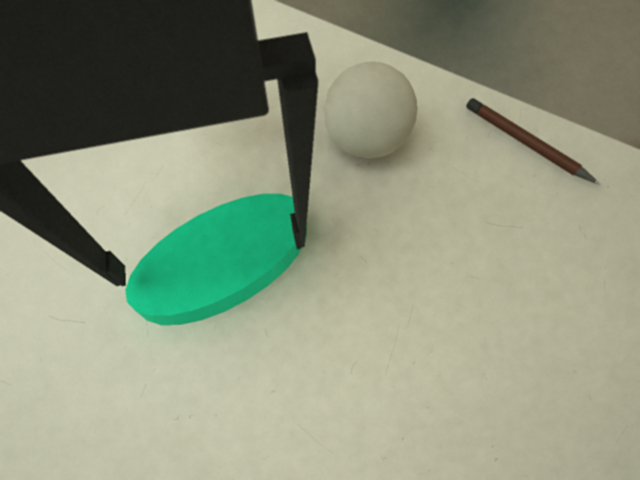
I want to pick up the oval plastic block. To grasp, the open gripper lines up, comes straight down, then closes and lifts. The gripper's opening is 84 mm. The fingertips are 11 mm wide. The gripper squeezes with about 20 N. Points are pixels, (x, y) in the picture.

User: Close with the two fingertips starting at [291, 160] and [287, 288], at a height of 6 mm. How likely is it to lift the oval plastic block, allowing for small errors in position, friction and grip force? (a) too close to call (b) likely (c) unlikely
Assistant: c
